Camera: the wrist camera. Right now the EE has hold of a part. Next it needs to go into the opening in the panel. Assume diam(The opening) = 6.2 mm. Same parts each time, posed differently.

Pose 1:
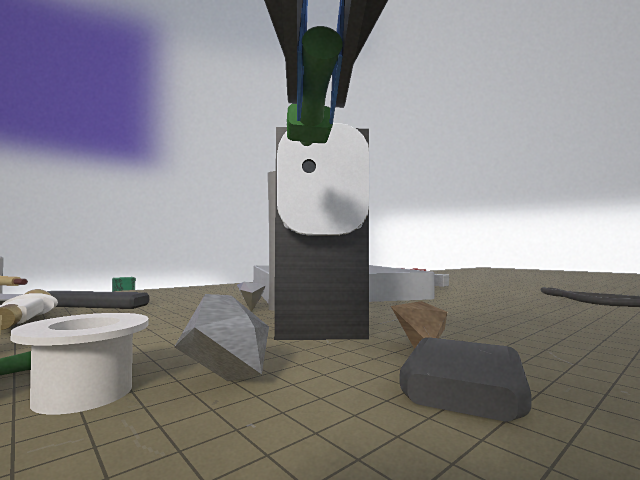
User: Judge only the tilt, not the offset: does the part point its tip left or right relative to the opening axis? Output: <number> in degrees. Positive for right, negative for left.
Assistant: -3
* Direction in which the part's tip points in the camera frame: [-0.09, 0.04, 1.00]

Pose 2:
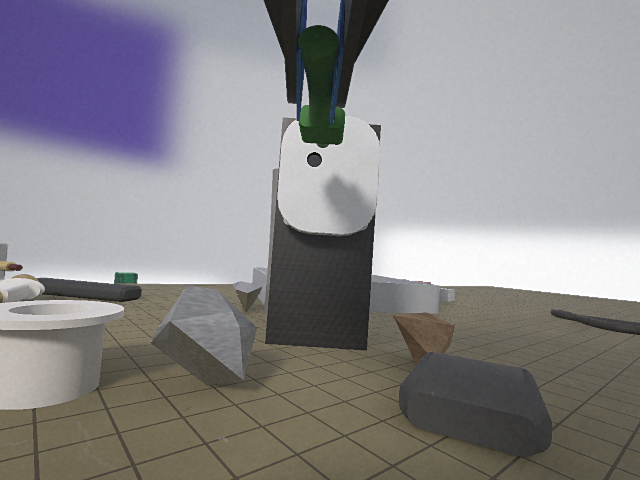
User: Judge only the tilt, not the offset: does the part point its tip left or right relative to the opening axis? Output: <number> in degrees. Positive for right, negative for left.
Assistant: 3
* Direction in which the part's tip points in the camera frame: [0.03, 0.05, 1.00]

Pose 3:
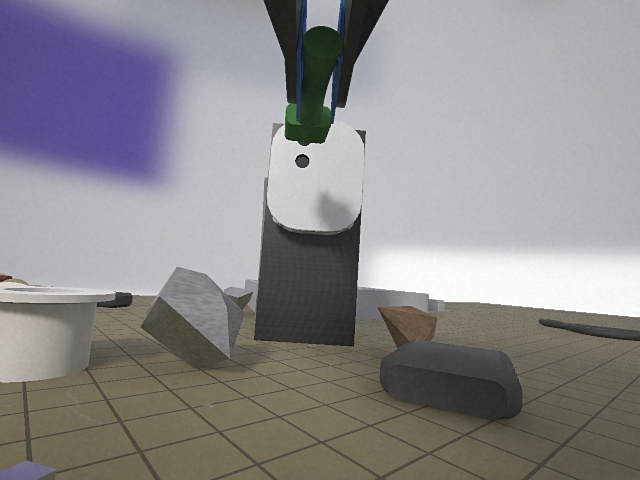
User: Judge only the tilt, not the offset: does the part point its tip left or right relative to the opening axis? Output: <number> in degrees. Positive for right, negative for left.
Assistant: -4
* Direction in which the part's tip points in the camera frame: [-0.11, 0.04, 0.99]
